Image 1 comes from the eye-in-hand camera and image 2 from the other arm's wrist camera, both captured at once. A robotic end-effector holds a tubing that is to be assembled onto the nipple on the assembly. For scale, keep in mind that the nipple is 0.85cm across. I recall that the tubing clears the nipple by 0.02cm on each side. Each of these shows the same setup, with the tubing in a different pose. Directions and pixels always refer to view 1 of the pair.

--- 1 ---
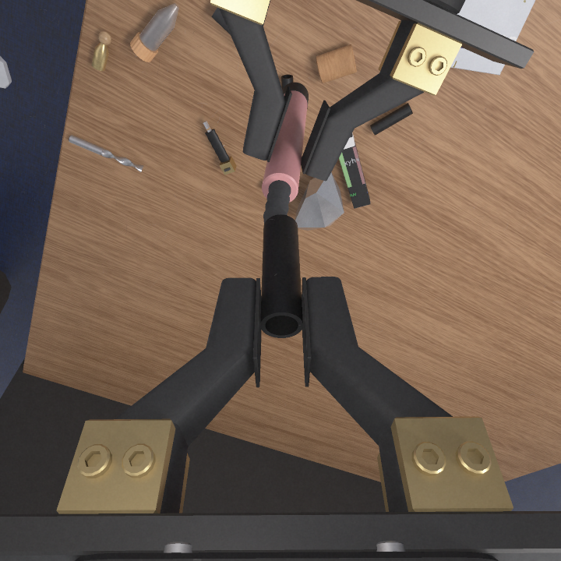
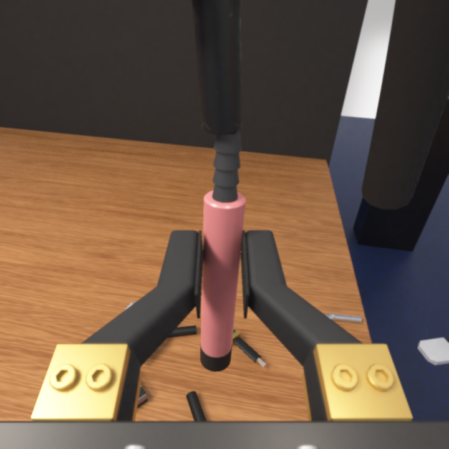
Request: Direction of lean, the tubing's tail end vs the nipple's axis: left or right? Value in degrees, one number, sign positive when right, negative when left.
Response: +6
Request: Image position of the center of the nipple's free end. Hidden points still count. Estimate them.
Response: (274, 226)
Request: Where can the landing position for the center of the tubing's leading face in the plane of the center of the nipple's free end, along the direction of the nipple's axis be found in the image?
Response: (281, 225)
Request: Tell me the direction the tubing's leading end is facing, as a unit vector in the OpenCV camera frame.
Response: [0.00, -0.74, 0.67]

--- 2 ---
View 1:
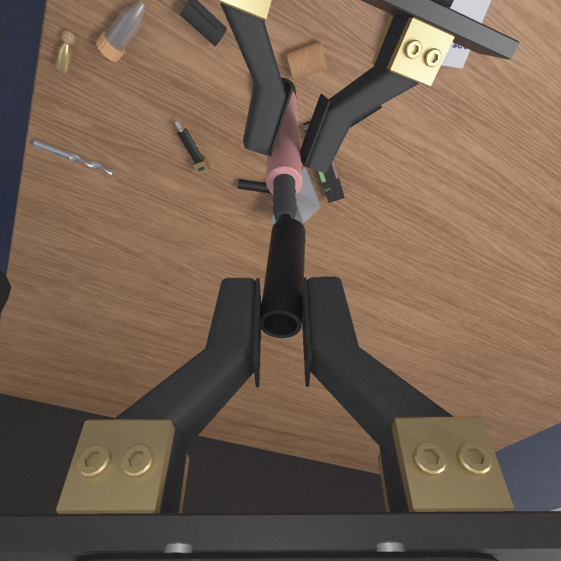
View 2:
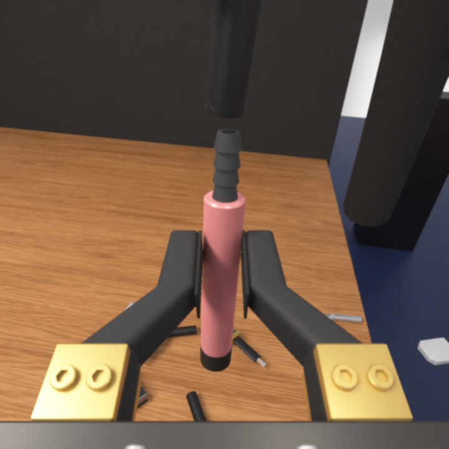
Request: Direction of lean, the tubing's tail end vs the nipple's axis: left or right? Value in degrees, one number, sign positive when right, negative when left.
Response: -4
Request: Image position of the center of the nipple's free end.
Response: (285, 218)
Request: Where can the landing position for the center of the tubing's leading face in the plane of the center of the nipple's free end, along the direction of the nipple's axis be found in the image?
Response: (288, 222)
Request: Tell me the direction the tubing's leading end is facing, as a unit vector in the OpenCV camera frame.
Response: [0.07, -0.71, 0.70]

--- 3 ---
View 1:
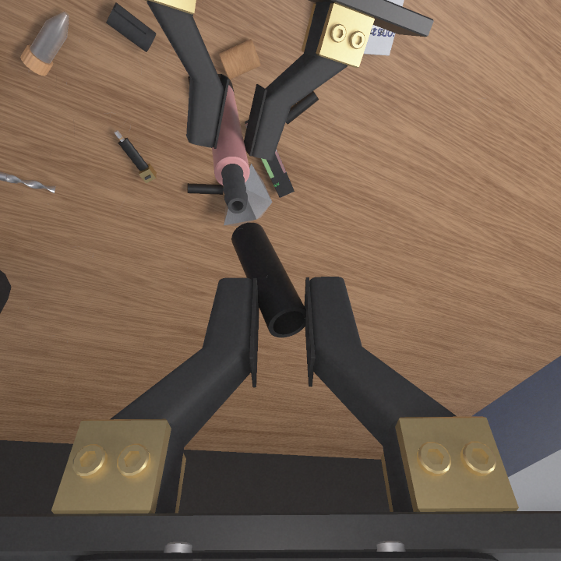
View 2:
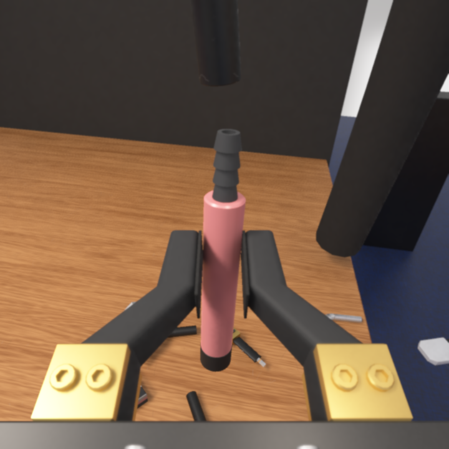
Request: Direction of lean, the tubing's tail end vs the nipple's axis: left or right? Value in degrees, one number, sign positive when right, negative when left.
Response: +10
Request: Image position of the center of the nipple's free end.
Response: (237, 205)
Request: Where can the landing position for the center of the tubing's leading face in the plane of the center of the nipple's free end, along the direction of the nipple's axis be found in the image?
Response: (243, 212)
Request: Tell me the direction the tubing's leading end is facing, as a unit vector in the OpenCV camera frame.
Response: [-0.32, -0.65, 0.69]

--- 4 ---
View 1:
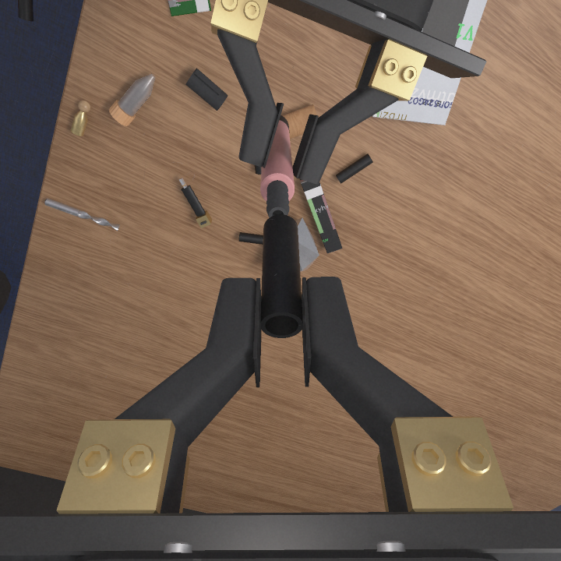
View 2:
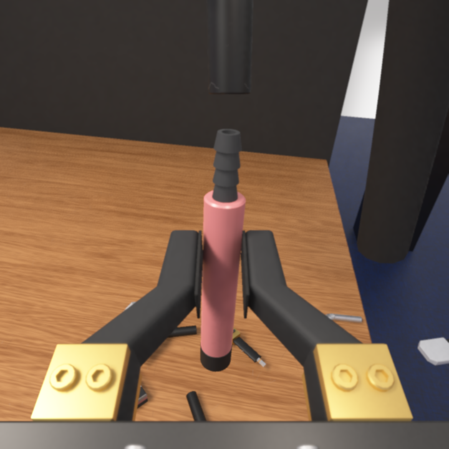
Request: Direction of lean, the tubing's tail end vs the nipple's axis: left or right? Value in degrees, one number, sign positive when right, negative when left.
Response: -1
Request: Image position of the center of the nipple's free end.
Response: (278, 215)
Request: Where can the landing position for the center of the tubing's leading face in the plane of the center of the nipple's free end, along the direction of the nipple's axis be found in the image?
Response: (280, 212)
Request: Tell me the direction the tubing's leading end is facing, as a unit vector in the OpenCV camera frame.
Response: [0.00, -0.74, 0.67]

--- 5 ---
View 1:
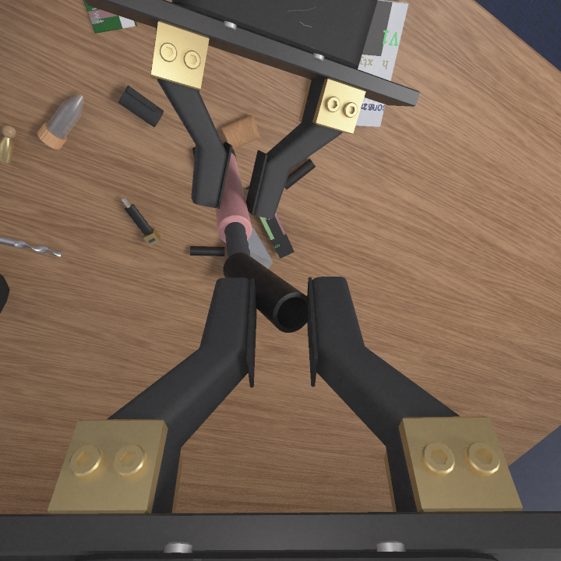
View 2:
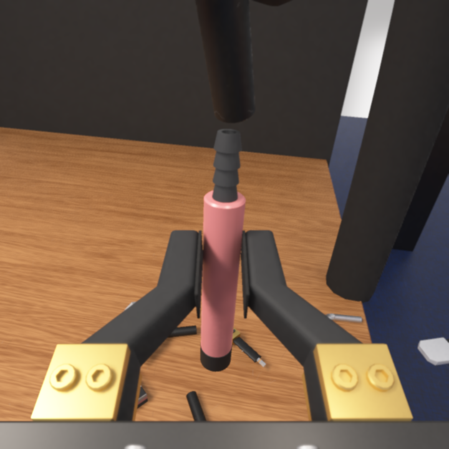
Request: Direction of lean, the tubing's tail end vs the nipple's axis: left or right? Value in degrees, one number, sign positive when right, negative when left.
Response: +17
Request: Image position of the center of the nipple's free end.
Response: (240, 261)
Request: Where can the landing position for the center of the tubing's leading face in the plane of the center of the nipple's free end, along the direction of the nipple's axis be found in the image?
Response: (237, 258)
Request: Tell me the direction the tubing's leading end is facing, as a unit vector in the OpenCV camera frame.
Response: [-0.43, -0.33, 0.84]

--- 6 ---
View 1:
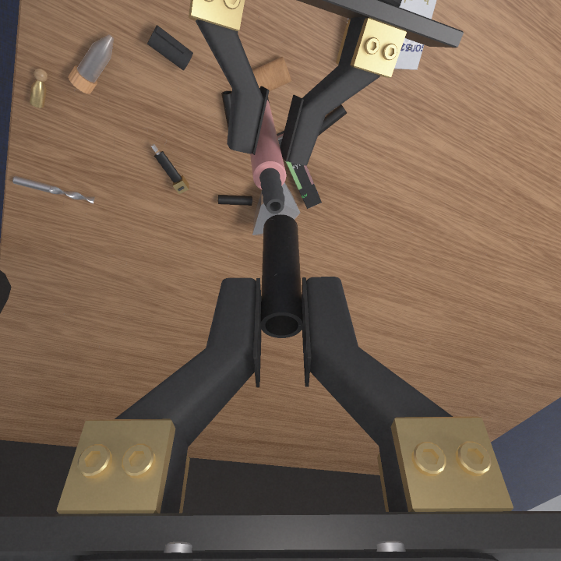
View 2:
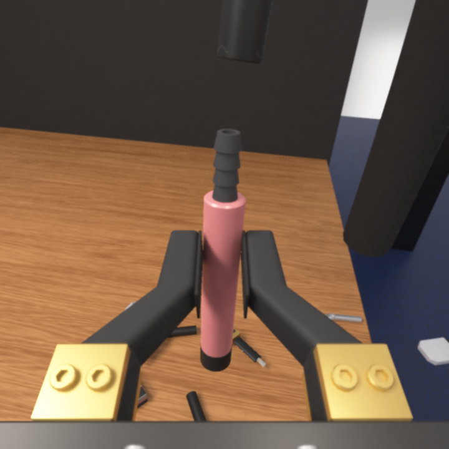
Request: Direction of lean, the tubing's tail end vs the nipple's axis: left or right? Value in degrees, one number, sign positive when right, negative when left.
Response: -6
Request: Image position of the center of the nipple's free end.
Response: (275, 206)
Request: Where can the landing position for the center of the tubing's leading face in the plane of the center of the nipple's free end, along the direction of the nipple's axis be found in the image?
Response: (274, 196)
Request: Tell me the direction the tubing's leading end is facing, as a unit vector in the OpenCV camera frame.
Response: [0.00, -0.74, 0.67]
